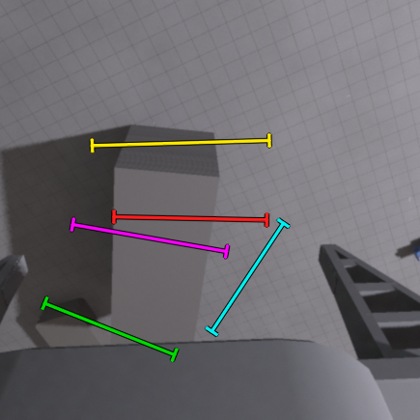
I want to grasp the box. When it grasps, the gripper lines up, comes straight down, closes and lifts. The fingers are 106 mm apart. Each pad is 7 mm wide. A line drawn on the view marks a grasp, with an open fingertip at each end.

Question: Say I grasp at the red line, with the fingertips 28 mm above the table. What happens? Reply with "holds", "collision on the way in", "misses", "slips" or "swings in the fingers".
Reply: holds
